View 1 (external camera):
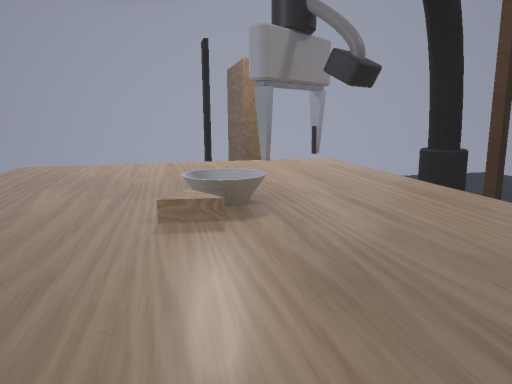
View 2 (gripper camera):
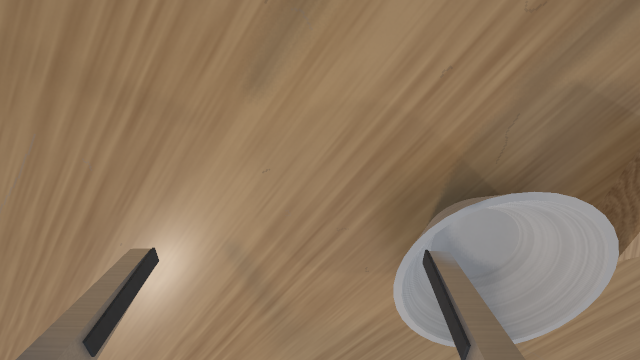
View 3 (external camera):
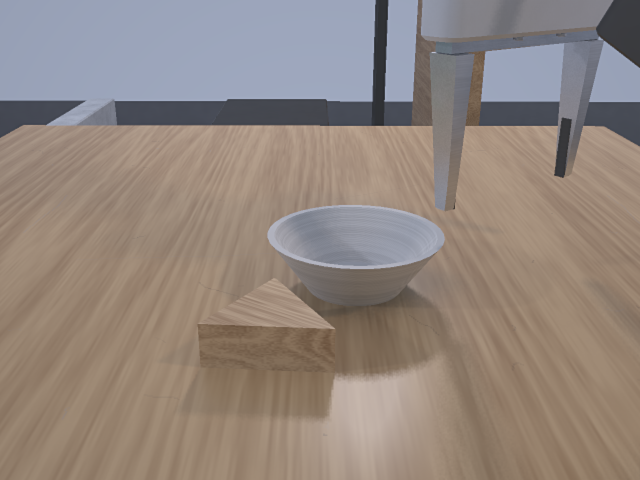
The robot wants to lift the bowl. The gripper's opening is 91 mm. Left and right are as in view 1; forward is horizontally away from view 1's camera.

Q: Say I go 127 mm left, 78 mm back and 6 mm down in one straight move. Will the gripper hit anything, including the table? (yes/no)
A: no
